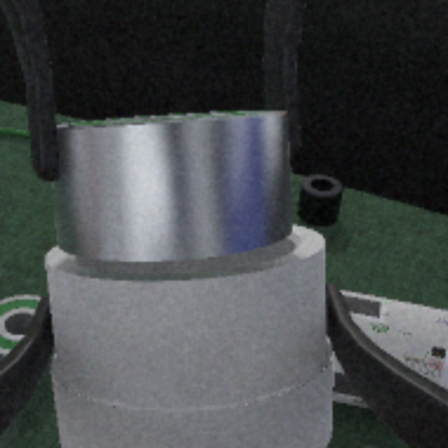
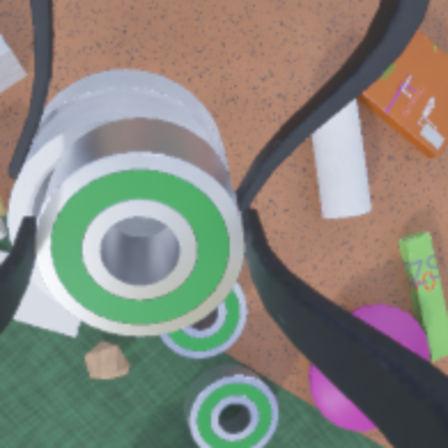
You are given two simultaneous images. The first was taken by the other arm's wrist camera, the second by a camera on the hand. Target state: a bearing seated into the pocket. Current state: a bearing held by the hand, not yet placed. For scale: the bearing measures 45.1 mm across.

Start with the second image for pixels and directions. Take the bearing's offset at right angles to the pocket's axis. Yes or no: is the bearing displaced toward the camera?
Yes

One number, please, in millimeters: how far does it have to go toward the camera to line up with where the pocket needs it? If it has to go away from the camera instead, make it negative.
-8.6 mm

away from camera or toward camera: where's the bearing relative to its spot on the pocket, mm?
toward camera, 8.6 mm

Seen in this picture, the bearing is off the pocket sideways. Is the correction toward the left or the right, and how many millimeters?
Toward the left, 4.6 mm
